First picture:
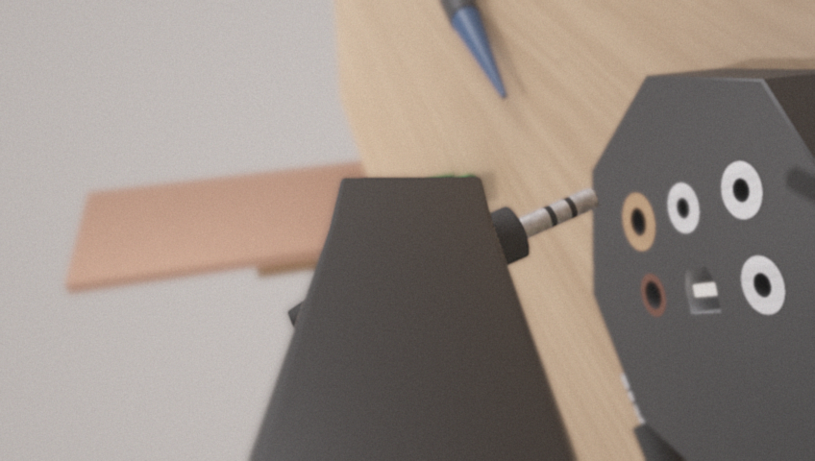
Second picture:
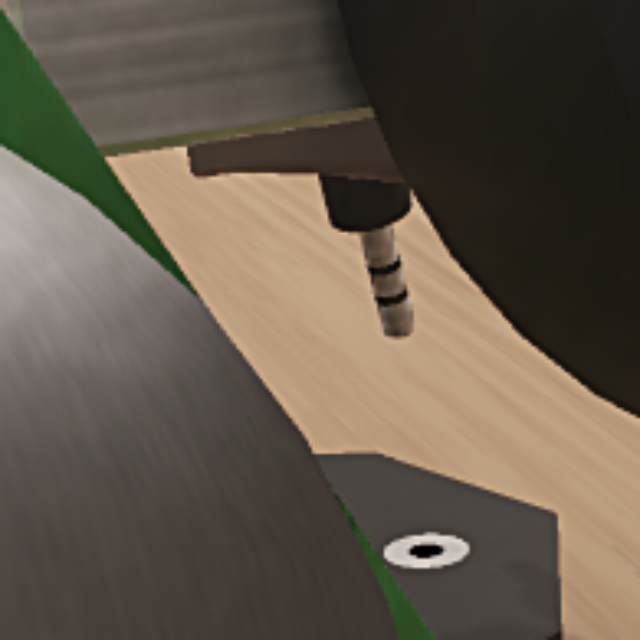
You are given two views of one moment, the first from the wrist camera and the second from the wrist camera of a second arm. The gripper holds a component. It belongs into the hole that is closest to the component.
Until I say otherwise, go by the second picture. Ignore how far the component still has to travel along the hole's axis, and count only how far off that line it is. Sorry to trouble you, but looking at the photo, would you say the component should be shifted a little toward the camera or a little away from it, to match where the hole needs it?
toward
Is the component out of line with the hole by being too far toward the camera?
No
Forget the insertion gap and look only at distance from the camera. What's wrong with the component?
Too far from the camera.
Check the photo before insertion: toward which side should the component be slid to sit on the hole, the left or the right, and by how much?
The right, 1 mm
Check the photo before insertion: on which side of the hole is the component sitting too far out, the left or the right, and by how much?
The left, 1 mm
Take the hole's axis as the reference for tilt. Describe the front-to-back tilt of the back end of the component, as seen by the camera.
Leaning toward the camera
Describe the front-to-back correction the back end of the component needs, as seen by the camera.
Leaning away from the camera
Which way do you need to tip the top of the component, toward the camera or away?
away
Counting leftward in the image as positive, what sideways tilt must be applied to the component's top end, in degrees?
-9°
